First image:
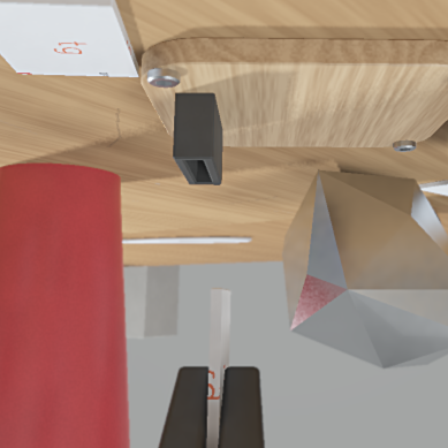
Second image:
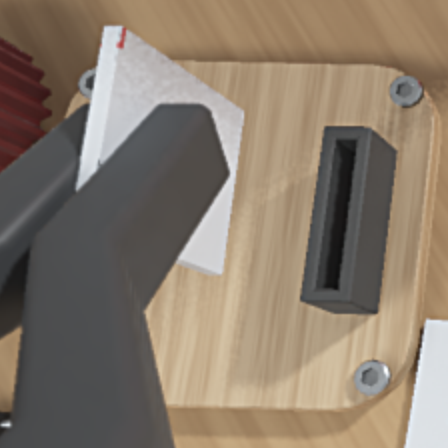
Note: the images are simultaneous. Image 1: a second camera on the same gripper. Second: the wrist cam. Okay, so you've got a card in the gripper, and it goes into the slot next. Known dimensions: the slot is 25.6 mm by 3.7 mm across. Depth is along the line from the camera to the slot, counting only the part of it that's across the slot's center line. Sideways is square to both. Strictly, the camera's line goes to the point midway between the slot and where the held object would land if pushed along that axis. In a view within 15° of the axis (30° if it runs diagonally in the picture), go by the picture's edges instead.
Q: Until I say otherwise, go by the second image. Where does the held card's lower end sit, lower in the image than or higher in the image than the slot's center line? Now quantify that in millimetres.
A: 5.3 mm lower
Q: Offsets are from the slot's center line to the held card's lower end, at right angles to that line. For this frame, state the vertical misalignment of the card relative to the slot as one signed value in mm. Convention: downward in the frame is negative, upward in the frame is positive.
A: -5.3 mm
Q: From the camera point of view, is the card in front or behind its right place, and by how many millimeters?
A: Behind, 3.6 mm
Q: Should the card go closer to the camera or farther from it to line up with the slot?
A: Closer
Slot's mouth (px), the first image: (199, 173)
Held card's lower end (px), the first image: (221, 289)
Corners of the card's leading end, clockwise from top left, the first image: (211, 288), (222, 288), (230, 290), (221, 290)
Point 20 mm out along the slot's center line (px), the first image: (197, 264)
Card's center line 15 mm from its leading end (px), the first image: (220, 364)
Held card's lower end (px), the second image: (226, 191)
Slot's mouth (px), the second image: (335, 212)
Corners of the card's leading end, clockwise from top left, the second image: (230, 111), (245, 111), (222, 274), (207, 274)
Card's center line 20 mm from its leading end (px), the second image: (151, 152)
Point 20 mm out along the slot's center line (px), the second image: (284, 181)
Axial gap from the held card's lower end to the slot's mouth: 25.3 mm
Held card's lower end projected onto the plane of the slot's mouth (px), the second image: (299, 229)
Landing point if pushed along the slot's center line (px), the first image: (224, 170)
